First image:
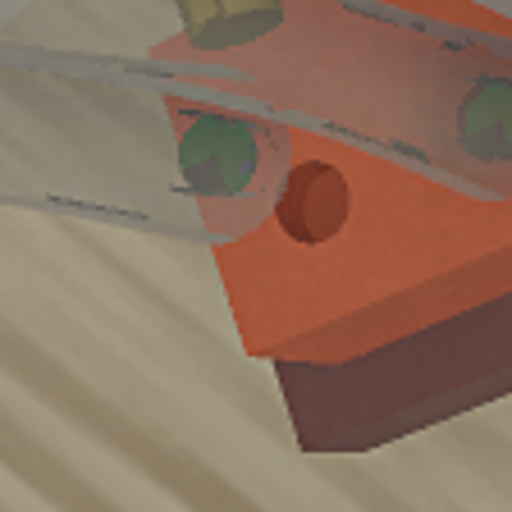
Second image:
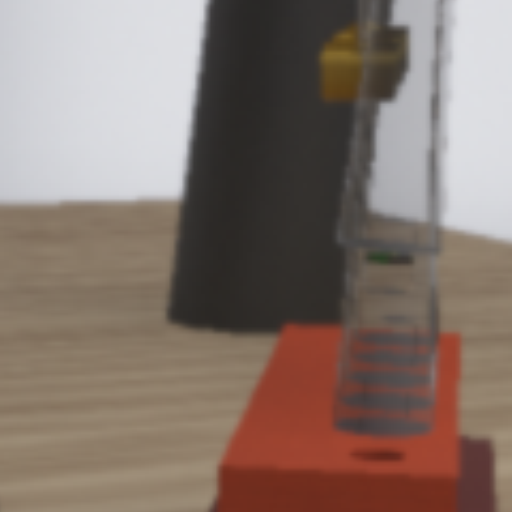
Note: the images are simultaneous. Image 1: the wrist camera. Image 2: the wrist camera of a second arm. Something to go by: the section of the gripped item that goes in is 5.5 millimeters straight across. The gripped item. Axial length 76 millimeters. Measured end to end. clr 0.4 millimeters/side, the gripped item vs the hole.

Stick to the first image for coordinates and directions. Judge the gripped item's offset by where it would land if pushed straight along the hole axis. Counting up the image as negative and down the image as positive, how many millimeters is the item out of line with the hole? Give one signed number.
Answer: -1.8 mm
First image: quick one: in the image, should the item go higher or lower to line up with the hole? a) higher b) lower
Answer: b
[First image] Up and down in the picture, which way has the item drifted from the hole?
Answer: Up
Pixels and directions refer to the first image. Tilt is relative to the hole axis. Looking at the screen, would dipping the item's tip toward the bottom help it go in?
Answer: Yes
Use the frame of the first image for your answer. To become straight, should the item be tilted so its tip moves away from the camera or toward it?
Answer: It should be tilted so its tip moves toward the camera.
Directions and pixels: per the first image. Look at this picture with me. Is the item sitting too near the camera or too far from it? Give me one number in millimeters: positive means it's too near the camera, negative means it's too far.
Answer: +2.8 mm
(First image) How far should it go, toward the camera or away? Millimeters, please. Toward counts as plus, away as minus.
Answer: -2.8 mm
